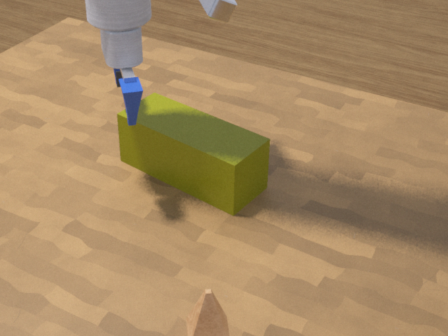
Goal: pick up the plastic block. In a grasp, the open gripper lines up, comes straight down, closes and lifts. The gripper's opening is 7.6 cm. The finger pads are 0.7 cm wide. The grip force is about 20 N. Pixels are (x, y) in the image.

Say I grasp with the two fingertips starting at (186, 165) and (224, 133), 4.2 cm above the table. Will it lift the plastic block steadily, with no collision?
Yes
